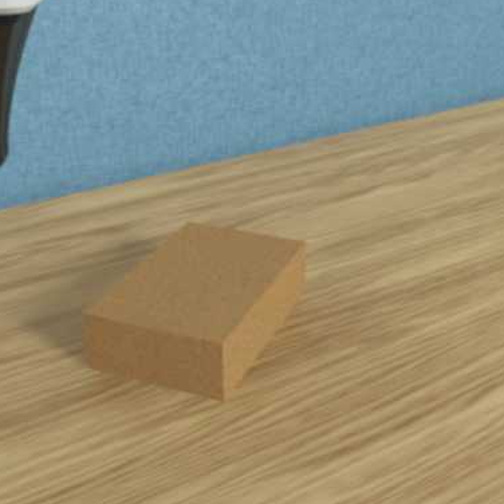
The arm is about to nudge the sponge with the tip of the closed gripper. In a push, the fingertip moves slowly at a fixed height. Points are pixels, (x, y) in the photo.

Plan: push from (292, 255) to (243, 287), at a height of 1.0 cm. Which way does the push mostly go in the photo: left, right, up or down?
left

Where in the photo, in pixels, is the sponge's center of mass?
(204, 300)

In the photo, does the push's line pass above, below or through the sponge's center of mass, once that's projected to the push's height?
Through it

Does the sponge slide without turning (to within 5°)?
Yes.
